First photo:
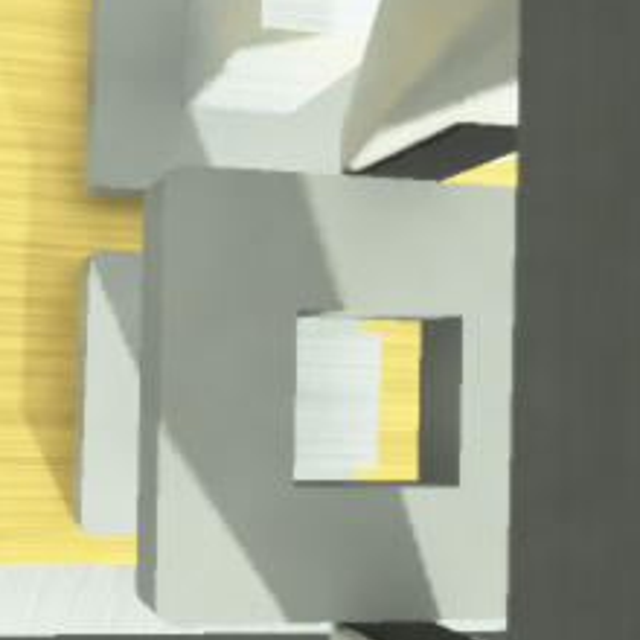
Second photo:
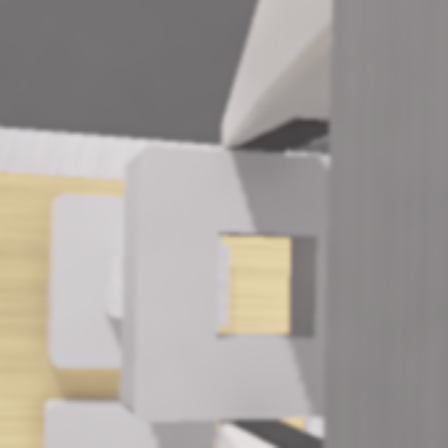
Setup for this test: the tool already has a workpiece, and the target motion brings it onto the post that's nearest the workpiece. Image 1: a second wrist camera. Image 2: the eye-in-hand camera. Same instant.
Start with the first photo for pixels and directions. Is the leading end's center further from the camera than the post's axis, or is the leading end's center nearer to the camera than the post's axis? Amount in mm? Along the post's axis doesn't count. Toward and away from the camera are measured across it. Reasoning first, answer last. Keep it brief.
The first photo: leading end at (342, 399), post at (314, 398)
The second photo: leading end at (243, 285), post at (189, 284)
Let g be the gap along the axis, d the offset away from the first photo's camera, and s the offset downward in the first photo
s ≈ 0.0 mm
In the first photo it looks 3.0 mm out along the axis: 0.27 g + 0.96 d = 3.0
In the second photo it looks 9.3 mm out along the axis: 0.26 g - 0.97 d = 9.3
Solving: g = 23.1 mm, d = -3.4 mm
Answer: Nearer, 3.4 mm
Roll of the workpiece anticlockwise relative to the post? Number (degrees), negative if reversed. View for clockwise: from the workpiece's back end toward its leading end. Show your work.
Across its leading end, its midline runs from (338, 604) to (347, 194)
Matched to the post, that would run from (335, 604) to (350, 194)
So it's rolled about 1° anticlockwise
Answer: 1
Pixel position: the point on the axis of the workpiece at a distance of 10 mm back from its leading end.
(373, 399)
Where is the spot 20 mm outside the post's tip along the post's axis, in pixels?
(365, 399)
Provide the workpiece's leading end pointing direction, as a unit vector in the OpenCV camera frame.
[-0.28, -0.01, 0.96]
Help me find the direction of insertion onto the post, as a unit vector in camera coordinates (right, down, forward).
[-0.28, -0.01, 0.96]
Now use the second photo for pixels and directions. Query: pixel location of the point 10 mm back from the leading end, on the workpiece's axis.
(263, 285)
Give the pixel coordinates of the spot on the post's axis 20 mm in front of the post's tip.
(218, 285)
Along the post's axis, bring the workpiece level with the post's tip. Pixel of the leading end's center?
(207, 284)
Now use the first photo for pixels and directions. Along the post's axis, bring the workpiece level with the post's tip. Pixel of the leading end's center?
(285, 398)
